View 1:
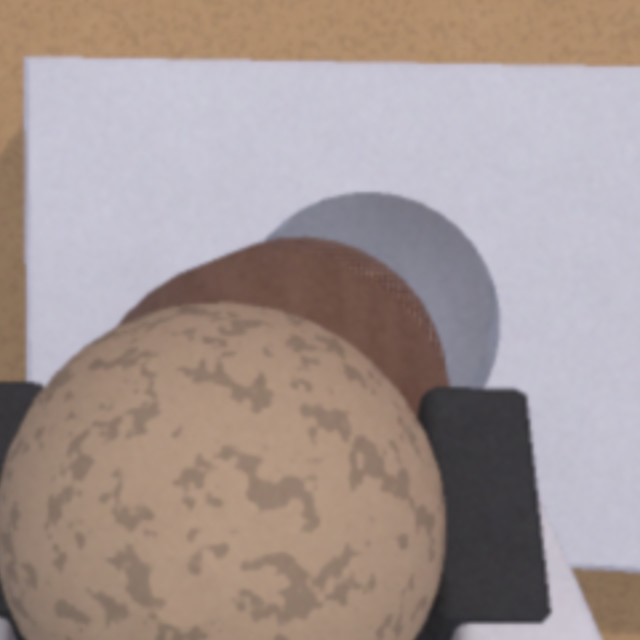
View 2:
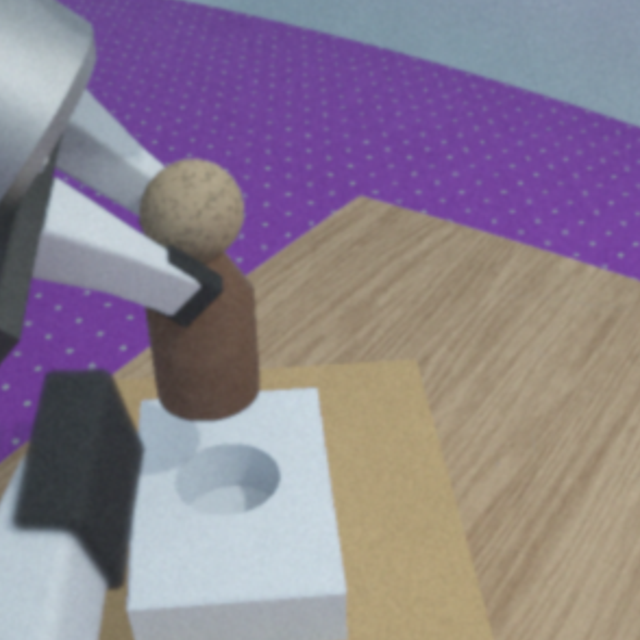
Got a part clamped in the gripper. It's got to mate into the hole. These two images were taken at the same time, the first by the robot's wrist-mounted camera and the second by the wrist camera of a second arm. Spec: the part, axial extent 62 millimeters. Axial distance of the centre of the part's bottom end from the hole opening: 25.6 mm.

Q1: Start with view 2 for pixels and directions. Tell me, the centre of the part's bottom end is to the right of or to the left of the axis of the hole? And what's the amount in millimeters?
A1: Left, 2.3 mm
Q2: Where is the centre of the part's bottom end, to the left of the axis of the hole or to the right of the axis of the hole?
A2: Left
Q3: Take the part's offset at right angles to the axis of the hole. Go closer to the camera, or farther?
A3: Closer.
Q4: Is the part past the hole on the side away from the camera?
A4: Yes
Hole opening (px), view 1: [364, 329]
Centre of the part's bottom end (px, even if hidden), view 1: [298, 386]
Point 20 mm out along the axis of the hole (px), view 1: [357, 352]
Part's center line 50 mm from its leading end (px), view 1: [221, 524]
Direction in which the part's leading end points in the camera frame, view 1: [0.14, -0.24, 0.96]
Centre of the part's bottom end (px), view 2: [208, 390]
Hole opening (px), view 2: [227, 478]
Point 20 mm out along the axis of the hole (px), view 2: [221, 419]
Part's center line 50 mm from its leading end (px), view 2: [191, 213]
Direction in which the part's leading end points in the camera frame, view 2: [-0.04, 0.74, 0.67]
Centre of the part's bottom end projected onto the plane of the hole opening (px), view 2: [217, 466]
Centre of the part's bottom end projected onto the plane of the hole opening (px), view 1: [317, 351]
